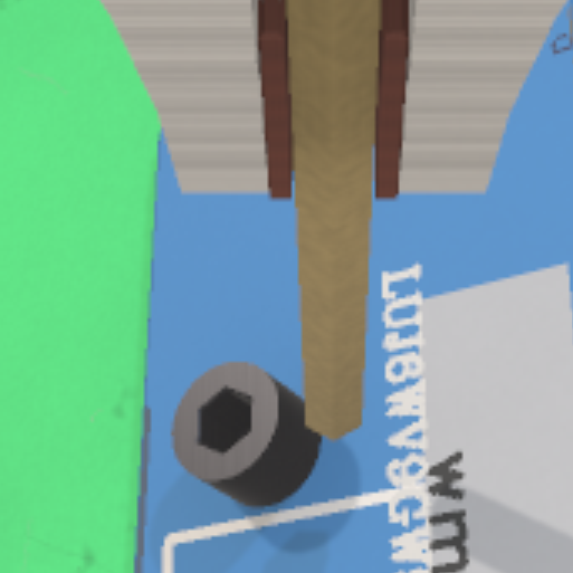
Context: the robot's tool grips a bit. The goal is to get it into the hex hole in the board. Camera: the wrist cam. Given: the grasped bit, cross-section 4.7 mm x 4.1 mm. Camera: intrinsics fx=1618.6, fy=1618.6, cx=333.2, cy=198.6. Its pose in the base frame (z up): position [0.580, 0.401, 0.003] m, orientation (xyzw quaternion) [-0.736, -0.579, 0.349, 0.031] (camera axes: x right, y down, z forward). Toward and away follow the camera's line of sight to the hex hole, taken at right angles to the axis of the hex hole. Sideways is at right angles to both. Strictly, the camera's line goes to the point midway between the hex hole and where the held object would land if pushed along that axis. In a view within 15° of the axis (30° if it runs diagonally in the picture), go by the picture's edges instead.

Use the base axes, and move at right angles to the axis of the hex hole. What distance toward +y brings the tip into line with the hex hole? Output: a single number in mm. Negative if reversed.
-10.5
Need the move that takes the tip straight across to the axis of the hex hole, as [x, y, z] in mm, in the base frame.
[-3.3, -10.5, 0.0]
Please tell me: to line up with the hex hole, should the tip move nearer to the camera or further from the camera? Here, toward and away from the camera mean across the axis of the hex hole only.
further
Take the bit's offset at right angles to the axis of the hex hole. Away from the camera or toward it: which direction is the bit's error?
Toward the camera.
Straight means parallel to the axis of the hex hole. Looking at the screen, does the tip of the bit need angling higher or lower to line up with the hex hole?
Higher
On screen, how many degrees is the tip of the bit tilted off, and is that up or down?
16°, down
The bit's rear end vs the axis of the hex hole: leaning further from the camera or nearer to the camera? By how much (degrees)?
24° nearer
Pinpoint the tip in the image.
[333, 411]
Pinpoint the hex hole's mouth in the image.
[224, 419]
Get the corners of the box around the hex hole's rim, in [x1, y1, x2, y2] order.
[198, 389, 250, 450]
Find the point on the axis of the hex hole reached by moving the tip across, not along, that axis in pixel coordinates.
[210, 410]
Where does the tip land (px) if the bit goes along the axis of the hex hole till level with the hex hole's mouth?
[346, 421]
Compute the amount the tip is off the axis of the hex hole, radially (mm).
11.0
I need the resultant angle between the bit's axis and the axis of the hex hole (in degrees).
29
